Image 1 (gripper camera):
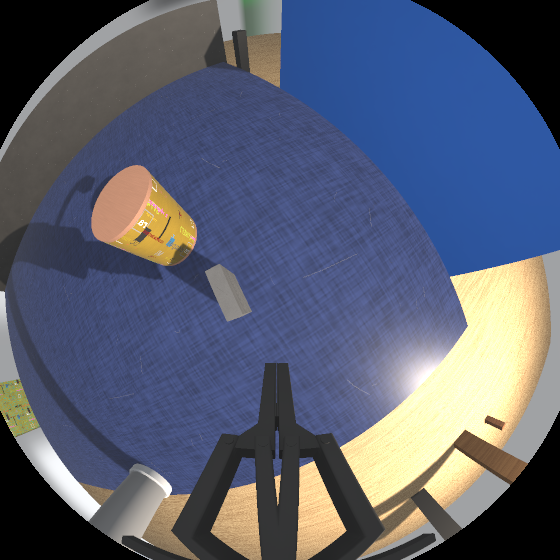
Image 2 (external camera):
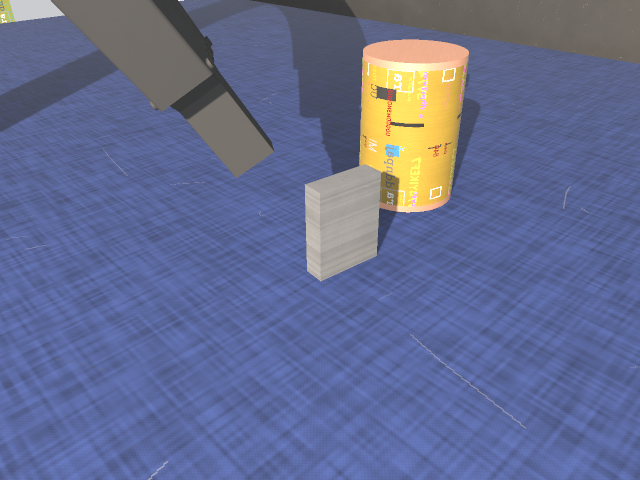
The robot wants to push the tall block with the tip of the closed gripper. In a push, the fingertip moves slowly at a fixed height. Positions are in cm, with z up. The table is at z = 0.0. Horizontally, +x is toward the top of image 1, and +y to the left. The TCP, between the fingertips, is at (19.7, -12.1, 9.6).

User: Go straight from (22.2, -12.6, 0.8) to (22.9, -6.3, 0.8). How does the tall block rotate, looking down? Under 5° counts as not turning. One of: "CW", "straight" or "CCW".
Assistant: CW
